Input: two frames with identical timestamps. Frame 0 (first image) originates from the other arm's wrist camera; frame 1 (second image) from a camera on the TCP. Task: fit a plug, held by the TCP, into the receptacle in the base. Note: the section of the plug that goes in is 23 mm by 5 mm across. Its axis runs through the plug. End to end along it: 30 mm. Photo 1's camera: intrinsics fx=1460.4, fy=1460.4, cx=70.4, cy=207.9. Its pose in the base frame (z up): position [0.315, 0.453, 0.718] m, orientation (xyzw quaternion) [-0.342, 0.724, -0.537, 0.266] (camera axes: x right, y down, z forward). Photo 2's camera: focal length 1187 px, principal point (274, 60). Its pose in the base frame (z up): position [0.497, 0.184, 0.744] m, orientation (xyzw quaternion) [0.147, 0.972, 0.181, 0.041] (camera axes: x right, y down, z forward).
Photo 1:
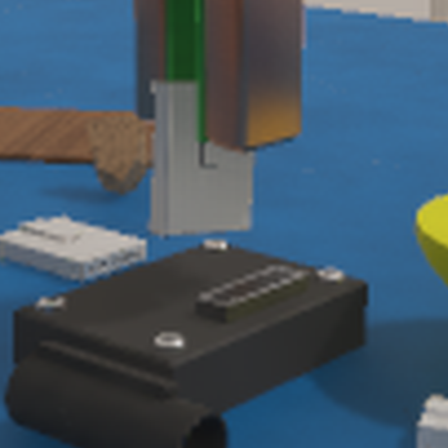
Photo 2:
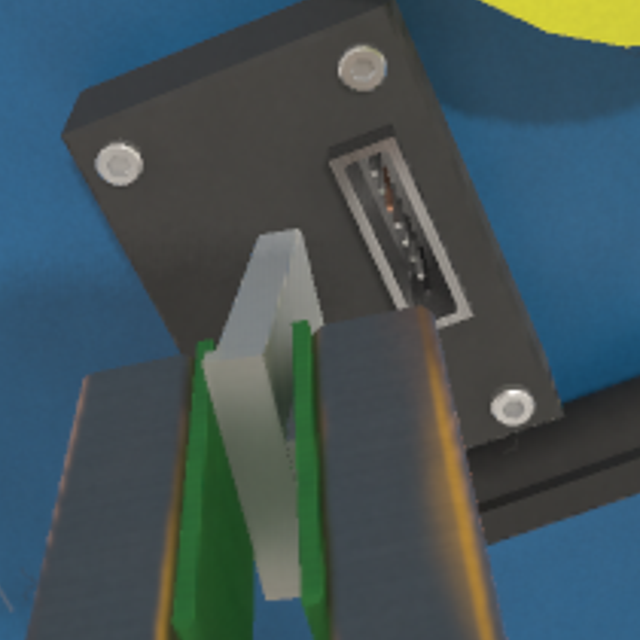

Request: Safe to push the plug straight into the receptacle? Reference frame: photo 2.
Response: Not yet. Swing the plug's back end 6° right and 7° away from the camera, pivoting on its leading end. Roll it 10° counterclockwise, as seen from its back end. Move the plug 12.2 mm right and 4.9 mm towards the camera. Then guide it straight in.
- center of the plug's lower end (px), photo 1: (200, 231)
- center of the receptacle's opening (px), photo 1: (253, 285)
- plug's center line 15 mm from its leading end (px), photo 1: (204, 157)
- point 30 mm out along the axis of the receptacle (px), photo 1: (255, 138)
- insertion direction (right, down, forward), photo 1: [0.02, 0.96, 0.28]
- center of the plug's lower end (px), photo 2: (302, 323)
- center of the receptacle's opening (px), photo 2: (402, 240)
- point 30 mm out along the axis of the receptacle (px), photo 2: (426, 400)
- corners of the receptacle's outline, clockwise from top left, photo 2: (342, 166), (387, 149), (459, 311), (417, 326)
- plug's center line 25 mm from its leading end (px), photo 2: (271, 449)
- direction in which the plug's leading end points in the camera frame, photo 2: [0.13, -0.26, 0.96]
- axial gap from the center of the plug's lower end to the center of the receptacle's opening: 8.7 mm
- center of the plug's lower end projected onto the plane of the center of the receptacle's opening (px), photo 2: (302, 282)
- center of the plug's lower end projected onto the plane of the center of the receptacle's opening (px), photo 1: (200, 271)
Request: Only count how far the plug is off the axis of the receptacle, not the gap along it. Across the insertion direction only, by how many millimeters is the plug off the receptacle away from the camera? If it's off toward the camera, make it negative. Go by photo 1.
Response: +7.8 mm
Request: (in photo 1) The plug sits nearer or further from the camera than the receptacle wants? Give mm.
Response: Further, 7.8 mm.
